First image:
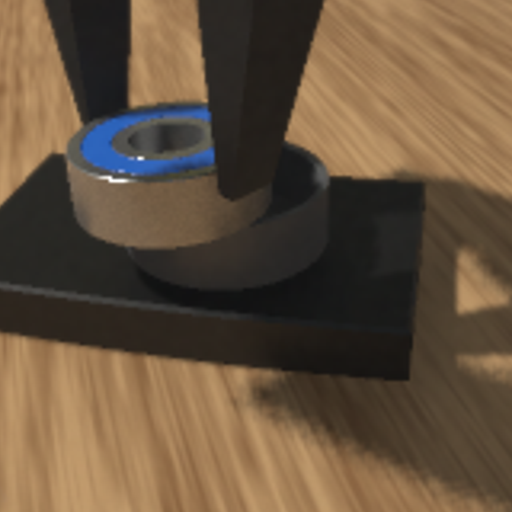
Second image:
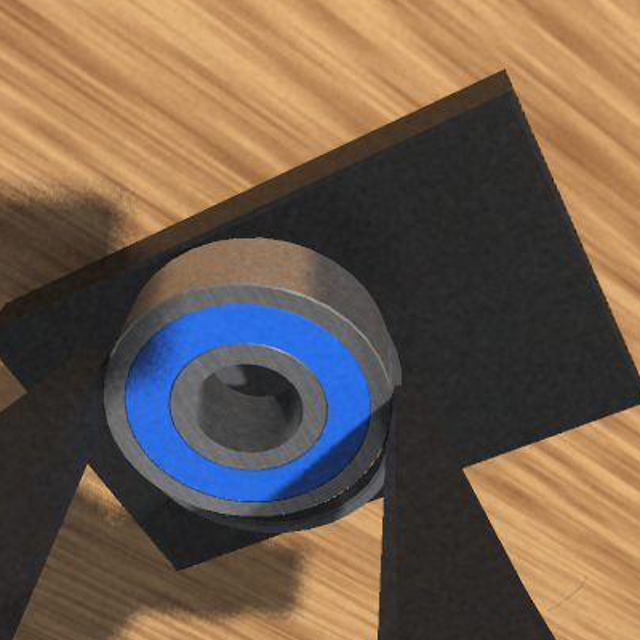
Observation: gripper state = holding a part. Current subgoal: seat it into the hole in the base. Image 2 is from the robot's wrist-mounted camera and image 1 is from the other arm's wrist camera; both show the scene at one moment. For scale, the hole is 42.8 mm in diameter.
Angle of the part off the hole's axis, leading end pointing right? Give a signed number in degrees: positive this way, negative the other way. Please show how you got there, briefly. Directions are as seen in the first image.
Leading end at [173, 198]
10 mm back along its center line: [168, 155]
If it were straight, that would be at [170, 155]
The difference has a component of 1.8 px left
At about 4.78 px/mm, that's 1.8 / 4.78 = 0.4 mm
Its tail end leans asin(0.4 / 10) = 2° that way, so its leading end points right
Answer: +2

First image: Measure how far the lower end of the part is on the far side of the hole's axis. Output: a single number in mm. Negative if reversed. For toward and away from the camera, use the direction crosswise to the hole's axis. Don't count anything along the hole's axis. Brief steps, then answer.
The first image: leading end at [173, 198], hole at [224, 175]
The second image: leading end at [258, 355], hole at [263, 431]
Let g be the gap along the axis, d the offset away from the first image's camera, and s the offset to the right in the first image
s ≈ -11.4 mm
In the first image it looks -4.4 mm out along the axis: 0.9 g + 0.44 d + 0.01 s = -4.4
In the second image it looks -3.5 mm across the axis (right is positive): 0.84 d - 0.55 s = -3.5
Solving: g = 0.9 mm, d = -11.6 mm
Answer: -11.6

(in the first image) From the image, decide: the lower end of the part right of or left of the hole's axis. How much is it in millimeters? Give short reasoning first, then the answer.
Leading end at [173, 198], hole at [224, 175]
Gap along the axis ≈ 1.1 mm
Pushed straight in, it lands at [173, 202]
Its miss has a component of 52.1 px left
Scale that way ≈ 4.55 px/mm
Offset = 52.1 / 4.55 = 11.5 mm
Answer: 11.5 mm left

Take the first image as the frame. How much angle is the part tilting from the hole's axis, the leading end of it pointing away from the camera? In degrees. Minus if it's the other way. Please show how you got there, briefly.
If it were straight, the part would be seen about 62° from end-on
It's seen about 64° from end-on
Its tail end leans 64 - 62 = 2° away from the camera, so its leading end points towards the camera
Answer: -2
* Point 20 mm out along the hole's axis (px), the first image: [221, 93]
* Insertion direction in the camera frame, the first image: [-0.02, 0.93, 0.37]
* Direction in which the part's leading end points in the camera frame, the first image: [0.02, 0.94, 0.35]
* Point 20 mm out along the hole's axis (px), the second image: [245, 516]
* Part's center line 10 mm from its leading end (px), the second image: [251, 392]
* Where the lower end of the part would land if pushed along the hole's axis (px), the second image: [259, 352]

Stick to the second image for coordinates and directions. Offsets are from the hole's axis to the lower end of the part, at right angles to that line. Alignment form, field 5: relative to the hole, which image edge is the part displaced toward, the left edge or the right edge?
Left edge

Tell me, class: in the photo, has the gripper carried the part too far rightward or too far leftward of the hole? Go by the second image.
It has carried it too far leftward.
